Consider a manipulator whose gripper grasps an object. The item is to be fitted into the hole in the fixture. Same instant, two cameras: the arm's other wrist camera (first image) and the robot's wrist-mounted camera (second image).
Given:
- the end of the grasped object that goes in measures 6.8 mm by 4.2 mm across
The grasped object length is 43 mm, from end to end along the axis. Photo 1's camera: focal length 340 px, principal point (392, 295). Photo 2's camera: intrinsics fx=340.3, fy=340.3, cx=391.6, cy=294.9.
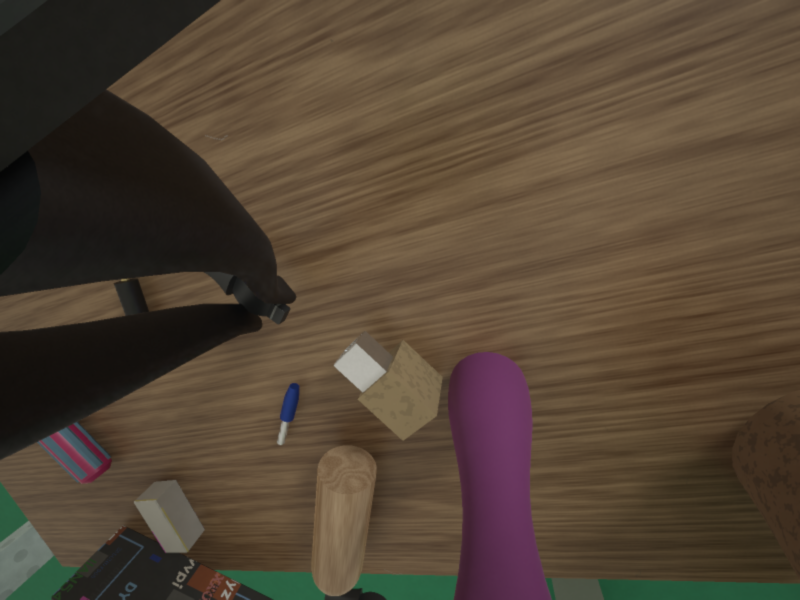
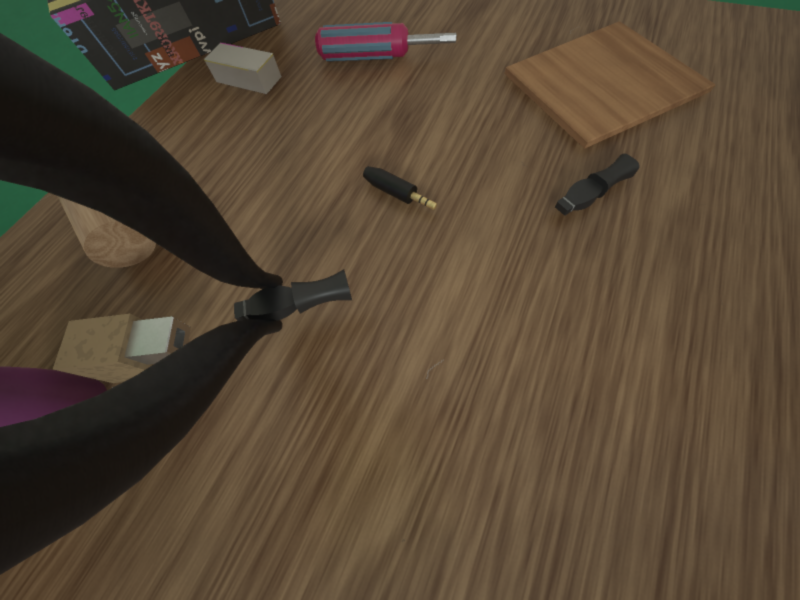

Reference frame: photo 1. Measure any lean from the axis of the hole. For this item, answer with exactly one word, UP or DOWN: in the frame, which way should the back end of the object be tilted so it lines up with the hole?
UP
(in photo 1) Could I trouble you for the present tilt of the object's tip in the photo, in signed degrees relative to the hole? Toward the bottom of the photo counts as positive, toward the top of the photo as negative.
-6.2°
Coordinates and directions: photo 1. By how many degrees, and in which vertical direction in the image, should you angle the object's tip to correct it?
6.2° down
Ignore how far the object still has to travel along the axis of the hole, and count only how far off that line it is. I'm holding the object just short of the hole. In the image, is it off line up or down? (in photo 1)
down
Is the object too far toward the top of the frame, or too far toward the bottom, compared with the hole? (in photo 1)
Too far toward the bottom
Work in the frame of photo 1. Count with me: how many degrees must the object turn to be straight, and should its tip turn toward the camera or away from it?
9.7 degrees, away from the camera.
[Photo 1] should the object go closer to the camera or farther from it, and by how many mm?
farther from the camera, 3 mm
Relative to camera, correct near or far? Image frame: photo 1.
Far
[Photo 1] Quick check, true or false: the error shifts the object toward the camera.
True
